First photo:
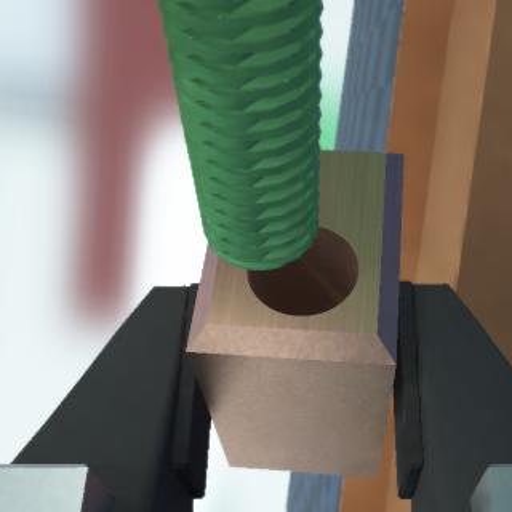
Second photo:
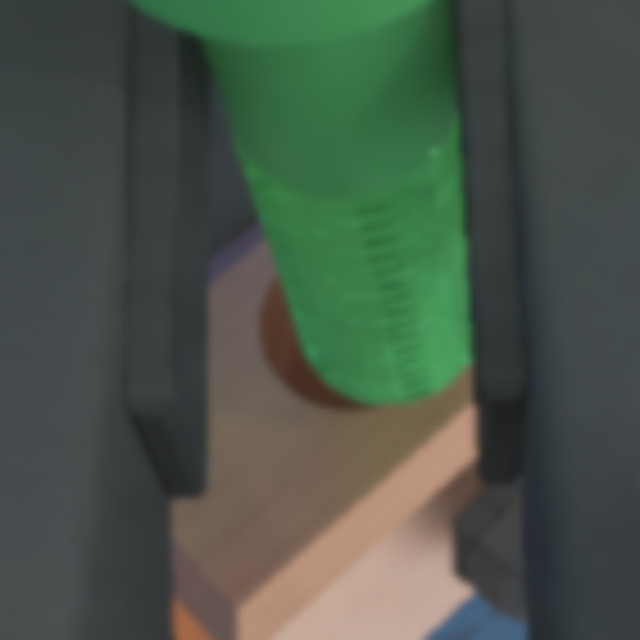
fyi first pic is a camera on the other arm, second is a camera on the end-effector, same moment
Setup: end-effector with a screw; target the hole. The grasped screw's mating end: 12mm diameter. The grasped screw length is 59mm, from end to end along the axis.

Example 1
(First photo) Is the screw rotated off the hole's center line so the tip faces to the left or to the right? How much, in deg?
Left, 2 degrees

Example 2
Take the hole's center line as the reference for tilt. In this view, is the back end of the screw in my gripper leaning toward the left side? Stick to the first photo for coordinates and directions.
No

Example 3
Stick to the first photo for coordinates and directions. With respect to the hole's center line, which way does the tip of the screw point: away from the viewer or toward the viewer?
Toward
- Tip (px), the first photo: [261, 227]
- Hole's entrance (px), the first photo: [302, 268]
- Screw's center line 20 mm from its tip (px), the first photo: [246, 51]
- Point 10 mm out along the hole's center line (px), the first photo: [298, 207]
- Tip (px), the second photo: [391, 320]
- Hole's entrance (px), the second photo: [351, 323]
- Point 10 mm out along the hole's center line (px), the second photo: [343, 263]
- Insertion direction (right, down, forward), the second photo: [0.01, 0.42, 0.91]
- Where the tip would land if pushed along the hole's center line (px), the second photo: [395, 360]
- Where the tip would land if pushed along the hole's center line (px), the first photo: [267, 269]

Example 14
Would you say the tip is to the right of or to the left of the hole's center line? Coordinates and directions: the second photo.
Right

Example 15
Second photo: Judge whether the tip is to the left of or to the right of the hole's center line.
Right
